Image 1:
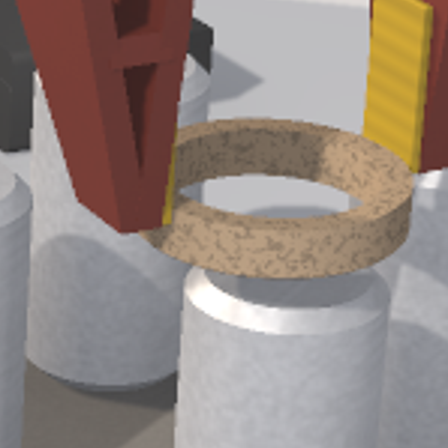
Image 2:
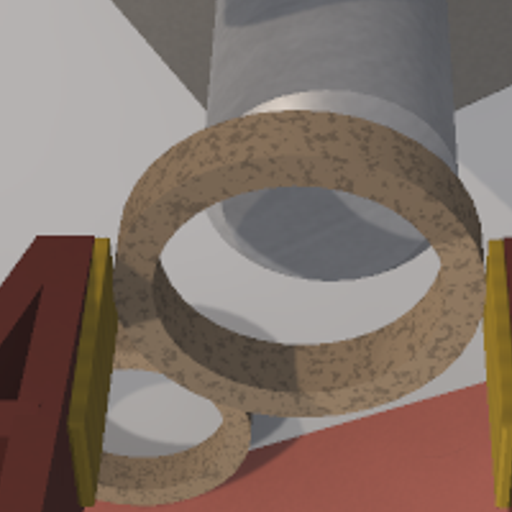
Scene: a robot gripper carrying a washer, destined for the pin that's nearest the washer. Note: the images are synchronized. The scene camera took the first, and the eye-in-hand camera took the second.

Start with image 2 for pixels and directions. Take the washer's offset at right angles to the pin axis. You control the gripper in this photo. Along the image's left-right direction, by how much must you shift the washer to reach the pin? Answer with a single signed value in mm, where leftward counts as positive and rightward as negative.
-2.3 mm
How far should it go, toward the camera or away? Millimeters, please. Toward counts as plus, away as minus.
-1.0 mm
